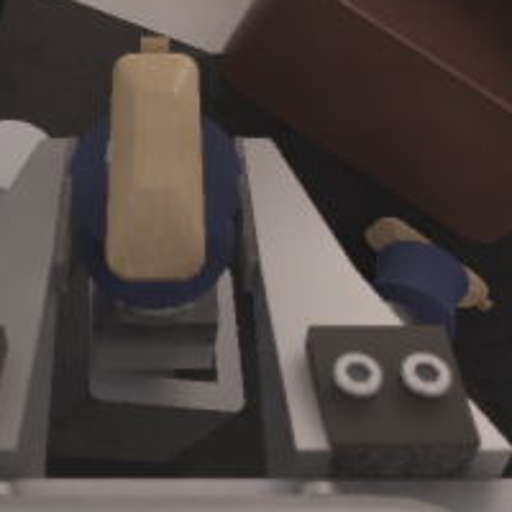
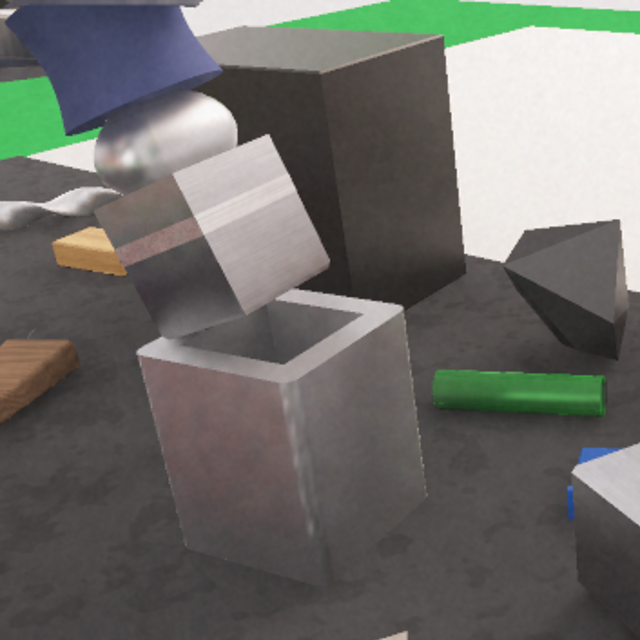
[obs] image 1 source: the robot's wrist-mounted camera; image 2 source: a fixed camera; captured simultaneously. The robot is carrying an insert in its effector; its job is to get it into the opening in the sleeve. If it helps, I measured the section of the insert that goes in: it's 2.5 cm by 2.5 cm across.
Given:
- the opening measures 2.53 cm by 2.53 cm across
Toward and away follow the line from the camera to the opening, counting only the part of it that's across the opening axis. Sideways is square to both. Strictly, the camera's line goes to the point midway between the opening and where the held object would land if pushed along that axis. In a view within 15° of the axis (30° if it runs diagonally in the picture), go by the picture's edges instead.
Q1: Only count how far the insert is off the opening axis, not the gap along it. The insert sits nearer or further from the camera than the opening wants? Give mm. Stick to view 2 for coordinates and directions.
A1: Further, 2.9 mm.
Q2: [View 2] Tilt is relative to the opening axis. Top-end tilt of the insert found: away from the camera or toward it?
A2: The top end is tilted 14.4° away from the camera.
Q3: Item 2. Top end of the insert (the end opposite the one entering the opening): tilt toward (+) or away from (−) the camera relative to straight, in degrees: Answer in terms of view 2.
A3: -14.4°
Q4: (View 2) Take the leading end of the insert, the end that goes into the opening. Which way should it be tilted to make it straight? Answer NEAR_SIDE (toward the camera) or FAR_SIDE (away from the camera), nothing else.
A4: FAR_SIDE
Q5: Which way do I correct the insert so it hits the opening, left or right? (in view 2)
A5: right
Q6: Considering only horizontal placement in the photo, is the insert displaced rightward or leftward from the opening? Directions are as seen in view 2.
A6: It's displaced leftward.
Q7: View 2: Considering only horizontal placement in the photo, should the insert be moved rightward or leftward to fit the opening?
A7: It should be moved rightward.
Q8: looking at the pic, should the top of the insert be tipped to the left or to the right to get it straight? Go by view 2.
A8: right
